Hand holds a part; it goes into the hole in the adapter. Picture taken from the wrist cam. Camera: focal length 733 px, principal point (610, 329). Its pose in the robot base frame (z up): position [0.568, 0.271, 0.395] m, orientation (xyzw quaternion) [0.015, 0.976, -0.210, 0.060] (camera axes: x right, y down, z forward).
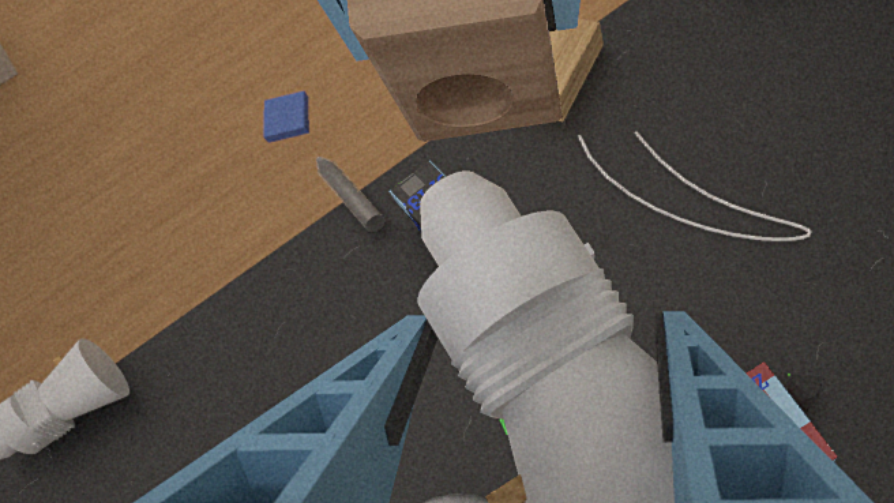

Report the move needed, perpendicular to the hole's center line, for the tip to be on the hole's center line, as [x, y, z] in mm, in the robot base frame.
[-4.6, -1.2, -2.5]
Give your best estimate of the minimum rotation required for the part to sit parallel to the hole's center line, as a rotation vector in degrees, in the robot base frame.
[4, -5, -23]
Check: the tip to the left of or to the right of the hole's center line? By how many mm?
Left, 5 mm
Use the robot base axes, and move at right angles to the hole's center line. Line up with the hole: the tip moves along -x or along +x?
-x
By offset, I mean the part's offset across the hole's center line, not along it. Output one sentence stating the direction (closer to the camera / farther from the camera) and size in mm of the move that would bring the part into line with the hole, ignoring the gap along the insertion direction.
Move it 1 mm farther from the camera.
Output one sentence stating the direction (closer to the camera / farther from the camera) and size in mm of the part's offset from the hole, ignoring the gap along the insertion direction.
The part is 1 mm closer to the camera.
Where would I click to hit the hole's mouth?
(465, 102)
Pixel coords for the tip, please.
(449, 191)
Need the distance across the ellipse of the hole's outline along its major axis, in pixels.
96 px
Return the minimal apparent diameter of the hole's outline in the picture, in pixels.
50 px
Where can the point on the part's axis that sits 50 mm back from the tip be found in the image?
(587, 409)
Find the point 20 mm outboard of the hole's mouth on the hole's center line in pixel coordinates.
(476, 194)
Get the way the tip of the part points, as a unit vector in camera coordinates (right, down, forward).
[-0.54, -0.83, 0.16]
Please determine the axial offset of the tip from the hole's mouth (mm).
20 mm
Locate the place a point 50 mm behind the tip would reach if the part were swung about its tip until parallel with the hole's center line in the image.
(478, 450)
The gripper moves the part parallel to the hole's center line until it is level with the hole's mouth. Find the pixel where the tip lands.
(438, 100)
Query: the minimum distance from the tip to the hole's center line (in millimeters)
5 mm
